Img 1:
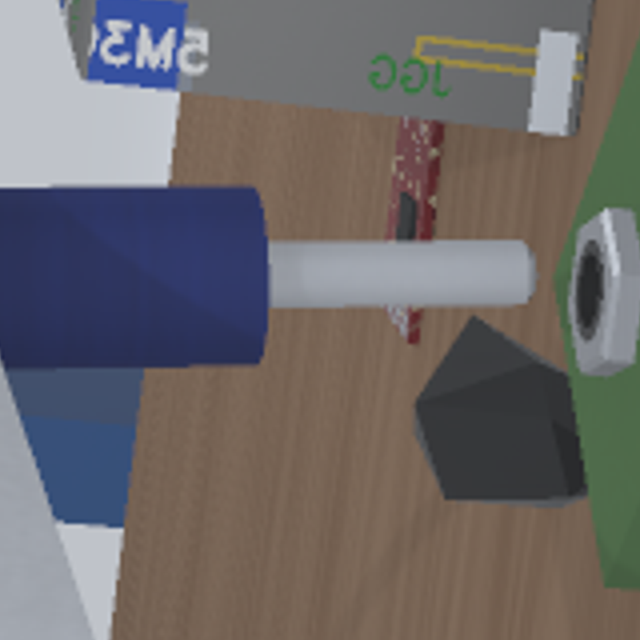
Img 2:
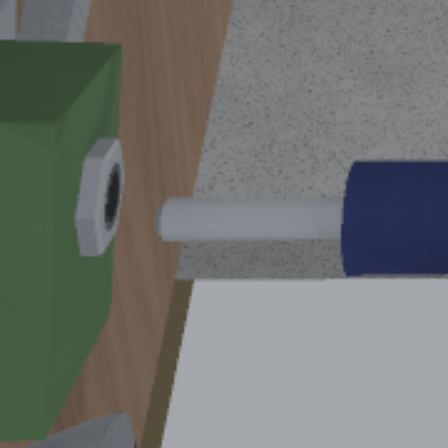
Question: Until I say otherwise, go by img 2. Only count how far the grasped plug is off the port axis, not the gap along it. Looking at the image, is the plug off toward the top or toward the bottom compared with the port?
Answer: It's off toward the bottom of the image.

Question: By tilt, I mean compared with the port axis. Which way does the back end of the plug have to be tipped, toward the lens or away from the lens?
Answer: Away from the lens

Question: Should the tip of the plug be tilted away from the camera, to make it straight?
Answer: No

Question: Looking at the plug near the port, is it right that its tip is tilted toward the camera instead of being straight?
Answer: No
